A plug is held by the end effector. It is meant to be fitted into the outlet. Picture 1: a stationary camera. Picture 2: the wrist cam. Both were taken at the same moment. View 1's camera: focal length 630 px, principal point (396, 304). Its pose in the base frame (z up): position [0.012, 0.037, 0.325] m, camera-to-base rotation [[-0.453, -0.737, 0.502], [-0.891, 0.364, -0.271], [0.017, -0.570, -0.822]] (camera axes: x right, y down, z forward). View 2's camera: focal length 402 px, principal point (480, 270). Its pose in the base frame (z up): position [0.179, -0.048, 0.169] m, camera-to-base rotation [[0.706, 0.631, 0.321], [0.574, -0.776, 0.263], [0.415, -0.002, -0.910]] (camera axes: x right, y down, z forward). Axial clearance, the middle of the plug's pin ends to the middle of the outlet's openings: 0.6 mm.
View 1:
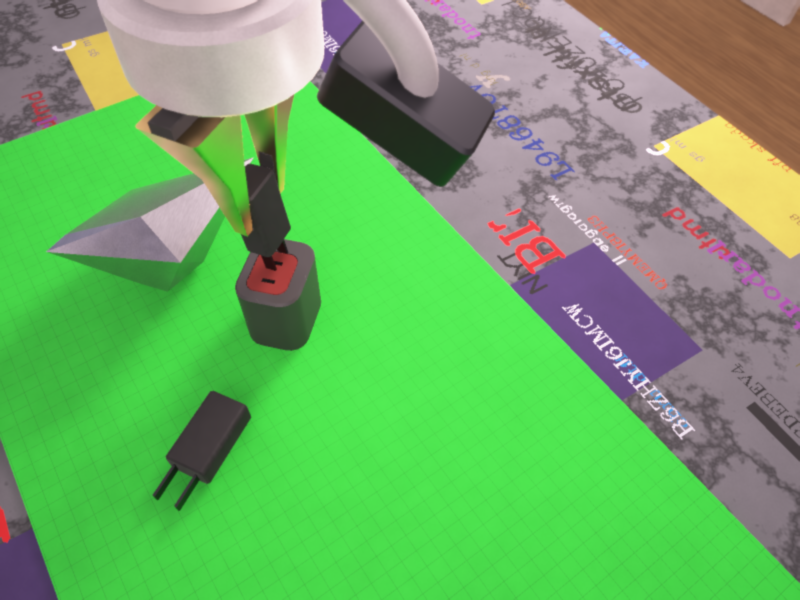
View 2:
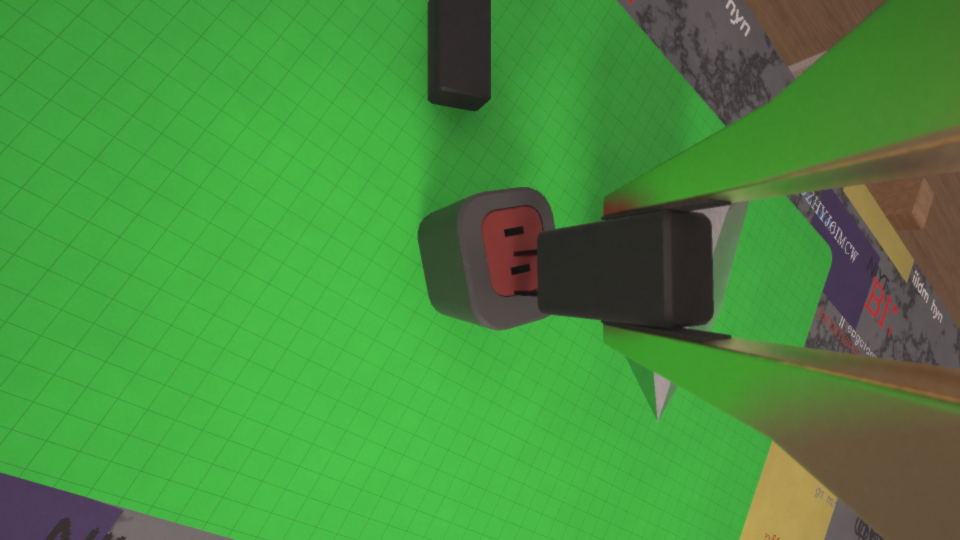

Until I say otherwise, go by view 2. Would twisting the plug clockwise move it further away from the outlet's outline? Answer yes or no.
Yes

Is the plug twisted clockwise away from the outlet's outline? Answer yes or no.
Yes

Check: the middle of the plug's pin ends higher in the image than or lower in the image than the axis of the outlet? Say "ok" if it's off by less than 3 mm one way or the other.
lower

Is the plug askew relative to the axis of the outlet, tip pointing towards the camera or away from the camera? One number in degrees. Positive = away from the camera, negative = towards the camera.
-6

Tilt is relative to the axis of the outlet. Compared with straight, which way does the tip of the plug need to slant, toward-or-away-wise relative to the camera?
Away from the camera

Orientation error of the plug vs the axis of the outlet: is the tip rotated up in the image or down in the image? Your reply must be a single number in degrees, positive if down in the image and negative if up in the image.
1

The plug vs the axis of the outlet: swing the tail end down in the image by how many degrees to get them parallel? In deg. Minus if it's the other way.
1

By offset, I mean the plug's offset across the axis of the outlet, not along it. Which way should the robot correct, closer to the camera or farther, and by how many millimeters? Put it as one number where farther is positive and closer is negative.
-0.8 mm

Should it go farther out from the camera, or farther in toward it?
Farther in toward the camera, 0.8 mm.
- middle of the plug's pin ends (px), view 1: (277, 260)
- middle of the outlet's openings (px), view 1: (272, 271)
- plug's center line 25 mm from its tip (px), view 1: (266, 229)
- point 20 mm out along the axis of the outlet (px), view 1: (266, 248)
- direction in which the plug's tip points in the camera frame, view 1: [0.08, 0.58, 0.81]
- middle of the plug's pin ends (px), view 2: (521, 273)
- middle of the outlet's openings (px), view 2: (517, 250)
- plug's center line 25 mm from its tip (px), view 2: (574, 271)
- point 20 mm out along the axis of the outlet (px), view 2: (552, 247)
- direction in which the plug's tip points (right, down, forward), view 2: [-0.50, 0.02, 0.86]
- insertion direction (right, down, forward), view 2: [-0.42, 0.00, 0.91]
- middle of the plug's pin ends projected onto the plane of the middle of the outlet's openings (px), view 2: (520, 273)
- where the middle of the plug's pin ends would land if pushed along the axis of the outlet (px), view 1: (277, 261)
